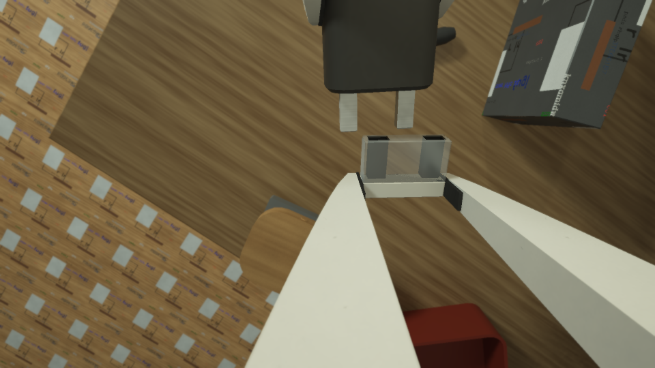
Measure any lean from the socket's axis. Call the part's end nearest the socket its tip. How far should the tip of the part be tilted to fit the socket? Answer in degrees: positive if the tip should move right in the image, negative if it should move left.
-2°
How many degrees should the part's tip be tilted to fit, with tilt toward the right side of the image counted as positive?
-2°
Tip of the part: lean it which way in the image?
Left
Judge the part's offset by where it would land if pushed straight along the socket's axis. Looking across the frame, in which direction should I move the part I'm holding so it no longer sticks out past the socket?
To the right.
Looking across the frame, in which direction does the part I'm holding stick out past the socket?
To the left.
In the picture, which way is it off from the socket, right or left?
left
